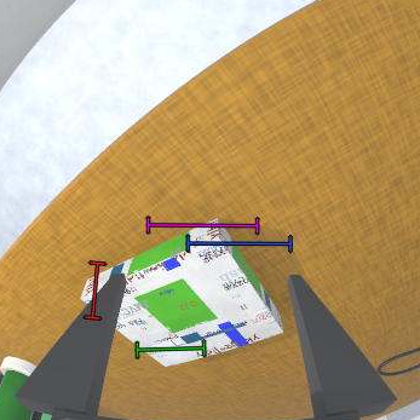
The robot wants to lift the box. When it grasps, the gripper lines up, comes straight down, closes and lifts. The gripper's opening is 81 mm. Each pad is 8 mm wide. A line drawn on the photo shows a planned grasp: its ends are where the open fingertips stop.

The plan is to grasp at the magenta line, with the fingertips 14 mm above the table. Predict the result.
A finger catches its edge, and pushes it aside.
